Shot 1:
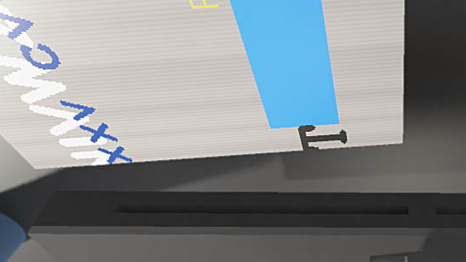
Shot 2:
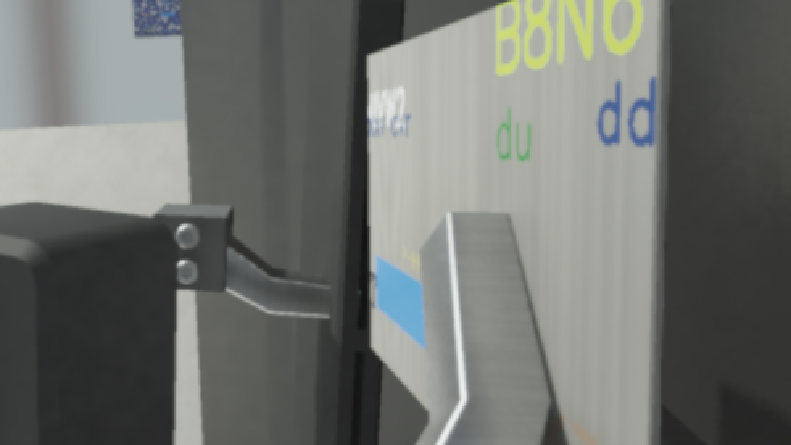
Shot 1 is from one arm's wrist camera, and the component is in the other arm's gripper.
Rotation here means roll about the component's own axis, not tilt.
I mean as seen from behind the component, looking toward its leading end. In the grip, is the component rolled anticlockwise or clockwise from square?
Anticlockwise
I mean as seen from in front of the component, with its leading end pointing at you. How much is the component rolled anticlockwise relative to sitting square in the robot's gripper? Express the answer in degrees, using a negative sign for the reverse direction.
-3
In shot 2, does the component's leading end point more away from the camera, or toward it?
Away
